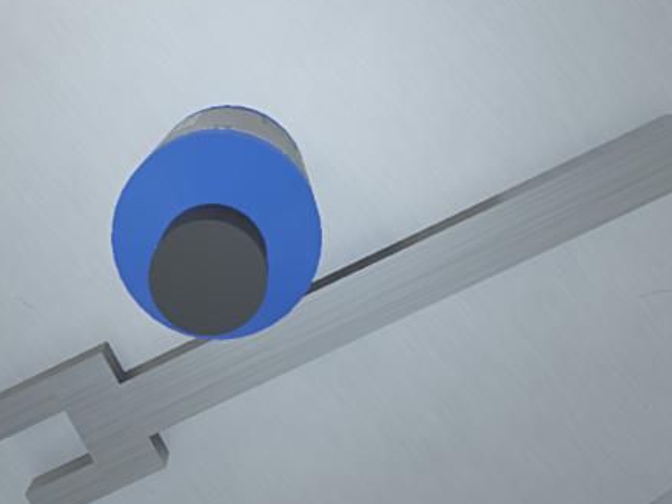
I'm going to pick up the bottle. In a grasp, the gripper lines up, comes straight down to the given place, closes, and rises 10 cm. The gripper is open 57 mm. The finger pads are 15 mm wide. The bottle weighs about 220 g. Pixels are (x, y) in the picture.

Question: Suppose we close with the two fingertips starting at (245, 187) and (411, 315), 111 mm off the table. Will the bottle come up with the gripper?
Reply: No.
